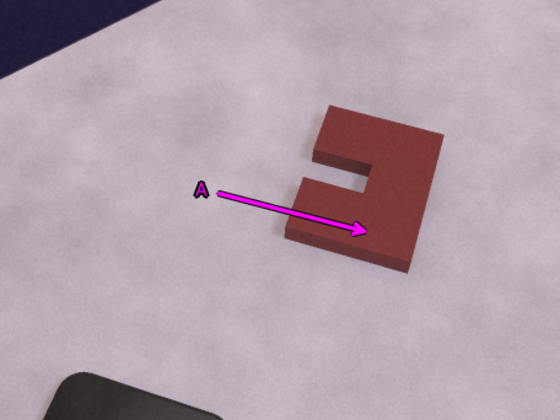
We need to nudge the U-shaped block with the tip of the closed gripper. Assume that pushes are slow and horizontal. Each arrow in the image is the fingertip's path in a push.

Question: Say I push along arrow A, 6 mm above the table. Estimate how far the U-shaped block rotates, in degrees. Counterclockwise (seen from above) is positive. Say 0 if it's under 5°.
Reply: 35
